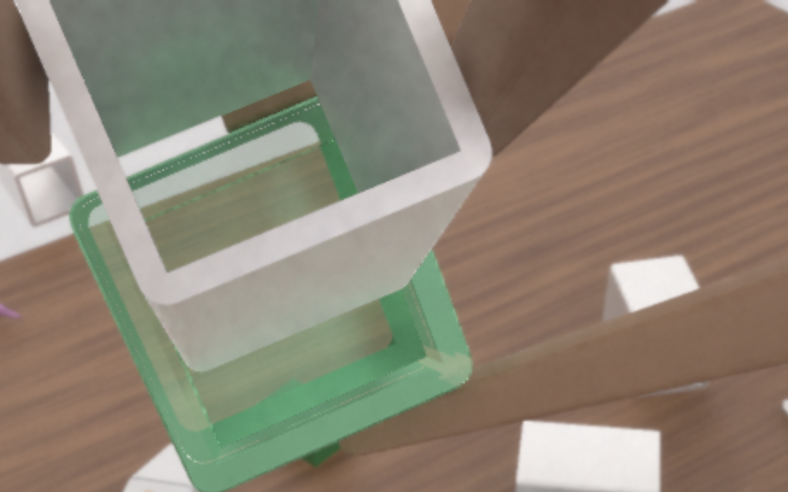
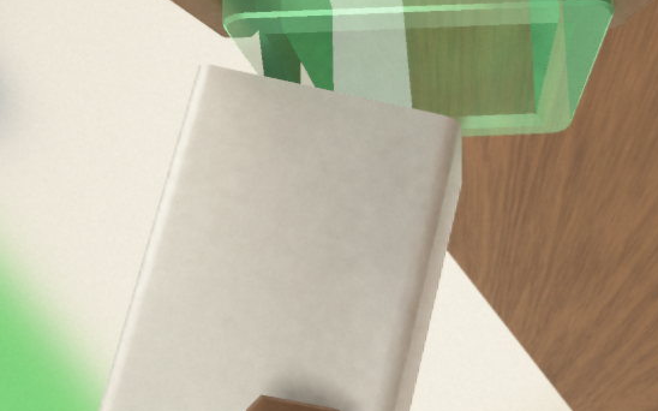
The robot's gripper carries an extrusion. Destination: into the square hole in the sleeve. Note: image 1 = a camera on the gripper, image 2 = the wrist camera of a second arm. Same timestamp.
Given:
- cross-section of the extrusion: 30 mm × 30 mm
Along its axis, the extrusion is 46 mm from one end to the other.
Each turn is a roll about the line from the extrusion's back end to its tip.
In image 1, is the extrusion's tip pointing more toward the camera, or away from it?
Away

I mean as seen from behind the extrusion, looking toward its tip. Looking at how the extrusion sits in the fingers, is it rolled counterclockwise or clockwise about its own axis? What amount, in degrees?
Counterclockwise, 21 degrees

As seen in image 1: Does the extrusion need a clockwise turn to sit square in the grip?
Yes
